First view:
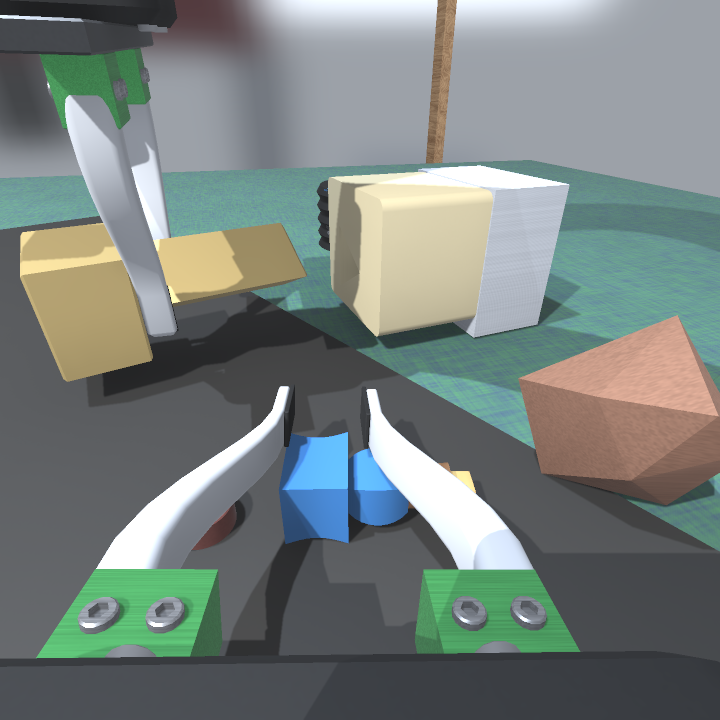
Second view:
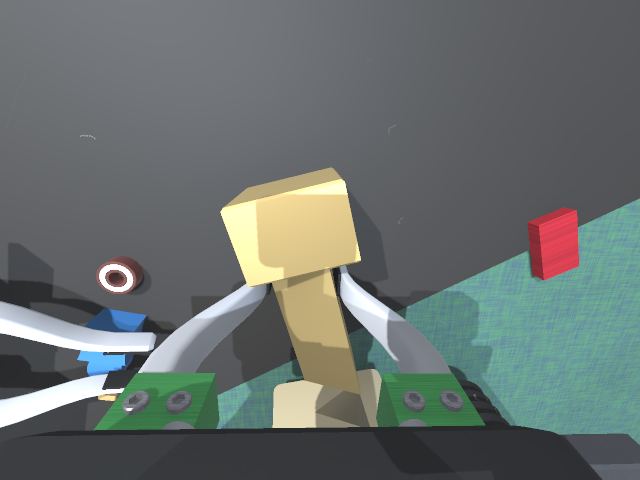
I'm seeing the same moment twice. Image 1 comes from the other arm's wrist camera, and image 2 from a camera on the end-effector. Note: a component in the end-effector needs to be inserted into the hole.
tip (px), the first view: [292, 261]
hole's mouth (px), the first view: [346, 261]
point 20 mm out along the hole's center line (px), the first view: [308, 266]
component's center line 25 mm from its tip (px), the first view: [241, 270]
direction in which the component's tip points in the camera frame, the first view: [0.85, -0.27, 0.45]
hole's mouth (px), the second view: [346, 406]
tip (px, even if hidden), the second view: [339, 374]
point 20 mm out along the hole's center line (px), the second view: [345, 379]
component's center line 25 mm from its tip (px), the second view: [328, 336]
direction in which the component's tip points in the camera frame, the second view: [0.23, 0.91, 0.34]
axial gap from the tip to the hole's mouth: 28.7 mm
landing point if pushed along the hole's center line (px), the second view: [342, 415]
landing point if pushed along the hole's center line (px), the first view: [348, 254]
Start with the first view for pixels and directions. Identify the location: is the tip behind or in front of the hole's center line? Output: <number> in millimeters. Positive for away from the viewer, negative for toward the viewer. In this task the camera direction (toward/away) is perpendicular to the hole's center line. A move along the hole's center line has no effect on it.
-5.2
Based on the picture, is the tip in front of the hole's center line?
yes
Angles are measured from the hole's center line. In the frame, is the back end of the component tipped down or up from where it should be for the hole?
down
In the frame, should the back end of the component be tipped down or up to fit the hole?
up
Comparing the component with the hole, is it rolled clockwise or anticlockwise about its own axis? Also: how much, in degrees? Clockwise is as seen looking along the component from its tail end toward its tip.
5° clockwise
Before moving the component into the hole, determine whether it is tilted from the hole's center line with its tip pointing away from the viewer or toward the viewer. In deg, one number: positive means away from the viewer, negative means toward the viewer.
9
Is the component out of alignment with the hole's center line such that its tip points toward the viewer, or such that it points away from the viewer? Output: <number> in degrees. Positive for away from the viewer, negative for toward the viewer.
9
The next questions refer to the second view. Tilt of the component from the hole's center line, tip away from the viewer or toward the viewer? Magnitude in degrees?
1° away
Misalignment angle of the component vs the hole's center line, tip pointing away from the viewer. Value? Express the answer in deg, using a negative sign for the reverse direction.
1
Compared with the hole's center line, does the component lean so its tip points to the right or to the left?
right
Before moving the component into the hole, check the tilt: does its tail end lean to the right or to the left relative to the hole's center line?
left
